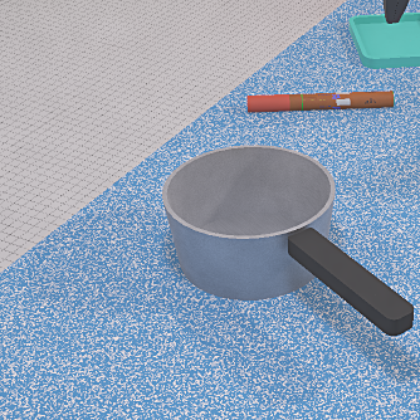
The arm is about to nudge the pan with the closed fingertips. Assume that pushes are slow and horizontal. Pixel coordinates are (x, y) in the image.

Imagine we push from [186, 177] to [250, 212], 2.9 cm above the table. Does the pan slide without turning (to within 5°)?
No.
